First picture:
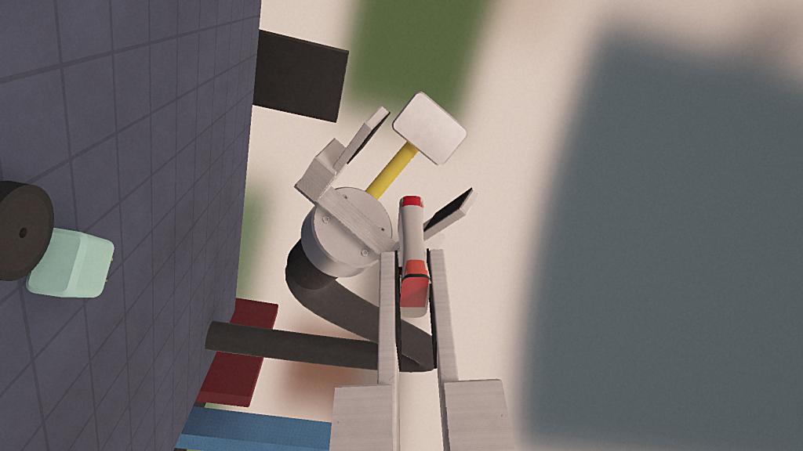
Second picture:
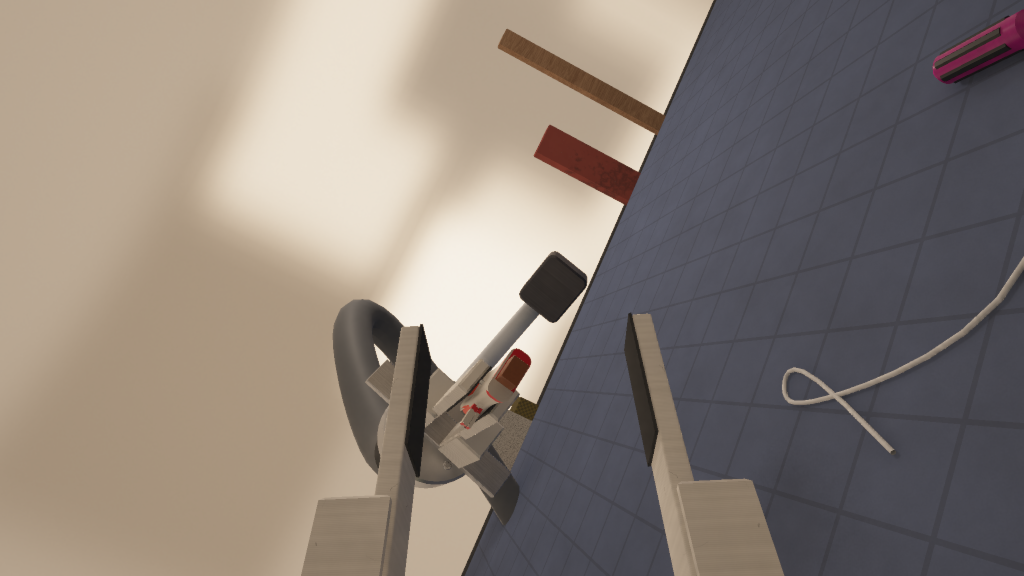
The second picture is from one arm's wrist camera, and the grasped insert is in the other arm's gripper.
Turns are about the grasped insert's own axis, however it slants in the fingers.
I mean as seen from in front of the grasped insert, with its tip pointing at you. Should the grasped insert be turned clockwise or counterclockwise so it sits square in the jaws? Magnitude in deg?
Clockwise, 7 deg
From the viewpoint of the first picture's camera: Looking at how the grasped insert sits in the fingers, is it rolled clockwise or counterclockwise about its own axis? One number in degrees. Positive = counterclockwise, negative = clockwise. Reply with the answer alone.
-7
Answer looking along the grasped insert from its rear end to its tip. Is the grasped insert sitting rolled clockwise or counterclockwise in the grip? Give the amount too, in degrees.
Clockwise, 7 deg
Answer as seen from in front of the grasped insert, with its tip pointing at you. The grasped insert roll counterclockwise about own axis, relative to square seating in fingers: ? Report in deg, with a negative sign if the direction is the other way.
7
